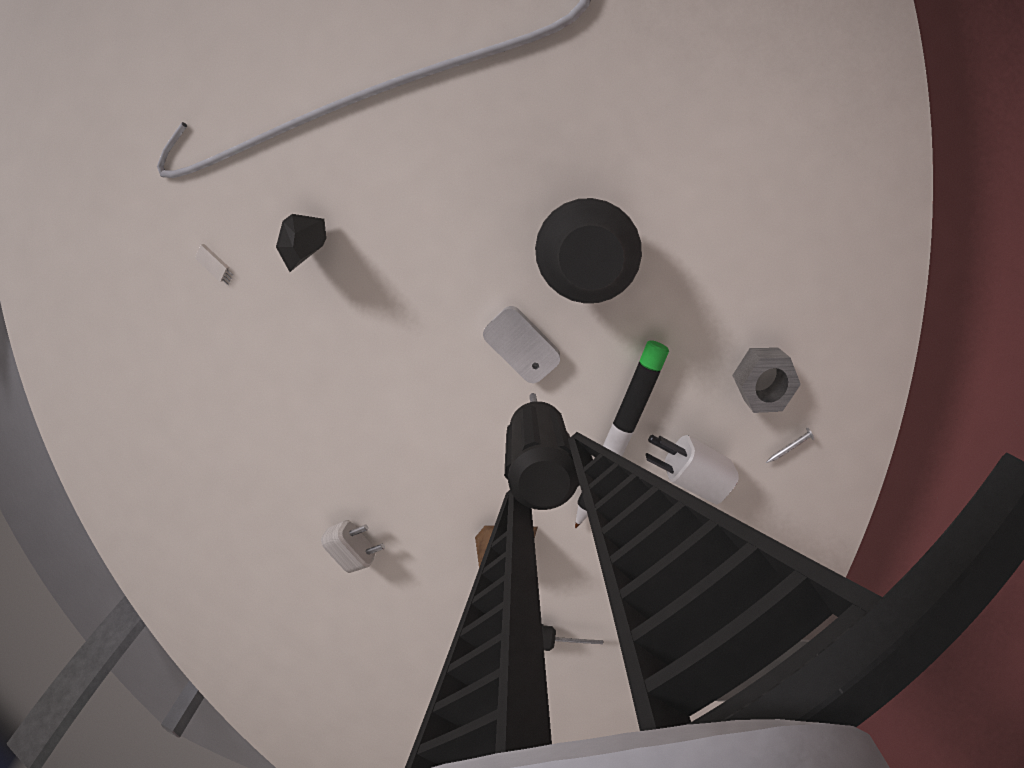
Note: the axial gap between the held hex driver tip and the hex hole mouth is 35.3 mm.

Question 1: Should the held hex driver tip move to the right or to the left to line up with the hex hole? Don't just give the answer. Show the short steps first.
Leading end at (532, 396), hex hole at (535, 365)
Gap along the axis ≈ 35.3 mm
Pushed straight in, it lands at (537, 369)
Its miss has a component of 2.9 px to the right
Scale that way ≈ 1.87 px/mm
Offset = 2.9 / 1.87 = 1.6 mm
Final answer: left

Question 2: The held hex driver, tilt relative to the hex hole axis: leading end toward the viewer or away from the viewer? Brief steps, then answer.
Leading end at (532, 396)
50 mm back along its center line: (538, 435)
If it were straight, that would be at (522, 451)
The difference has a component of 17.6 px toward the viewer
At about 2.36 px/mm, that's 17.6 / 2.36 = 7.5 mm
Its tail end leans asin(7.5 / 50) = 9° that way, so its leading end points away from the viewer
Final answer: away

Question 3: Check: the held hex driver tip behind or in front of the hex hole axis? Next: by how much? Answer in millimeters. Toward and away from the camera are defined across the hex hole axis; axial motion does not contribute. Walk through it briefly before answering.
Leading end at (532, 396), hex hole at (535, 365)
Gap along the axis ≈ 35.3 mm
Pushed straight in, it lands at (537, 369)
Its miss has a component of 2.7 px away from the viewer
Scale that way ≈ 1.75 px/mm
Offset = 2.7 / 1.75 = 1.5 mm
Final answer: behind, 1.5 mm

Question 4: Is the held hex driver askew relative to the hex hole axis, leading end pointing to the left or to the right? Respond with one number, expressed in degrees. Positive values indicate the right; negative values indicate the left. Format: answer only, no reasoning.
-5

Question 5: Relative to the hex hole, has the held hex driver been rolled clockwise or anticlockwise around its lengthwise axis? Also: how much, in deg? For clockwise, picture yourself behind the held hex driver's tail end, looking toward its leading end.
Hard to tell from this view: probably between 31° clockwise and 7° anticlockwise. I'd look again from closer, or from another side.

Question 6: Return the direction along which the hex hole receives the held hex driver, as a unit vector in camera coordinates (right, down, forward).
[0.11, -0.38, 0.92]
